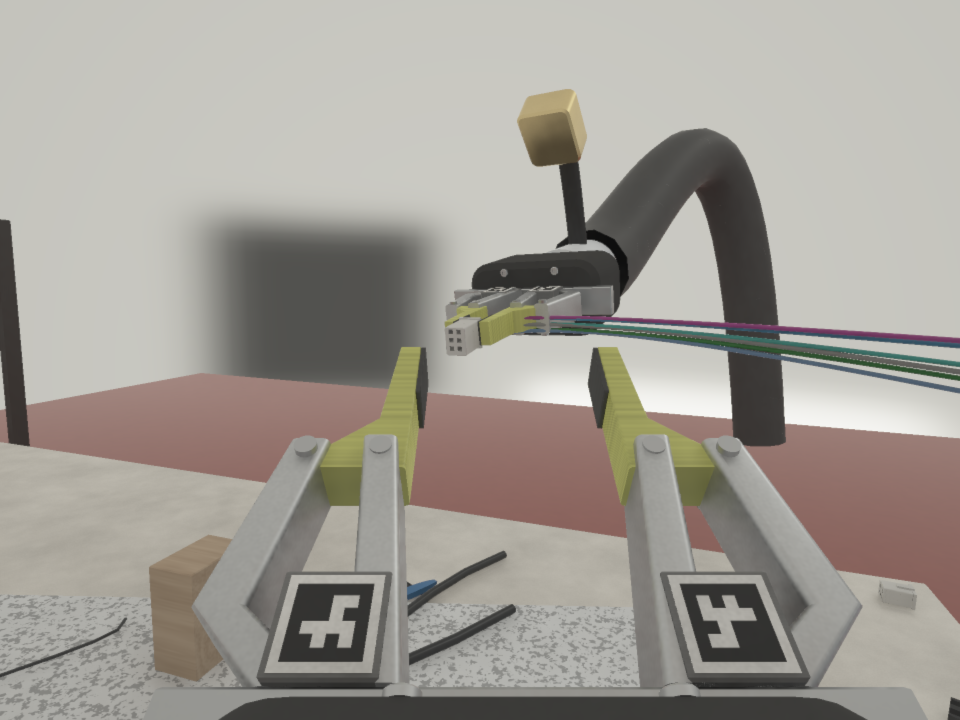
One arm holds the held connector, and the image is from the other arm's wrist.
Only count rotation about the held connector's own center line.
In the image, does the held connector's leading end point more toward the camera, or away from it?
toward
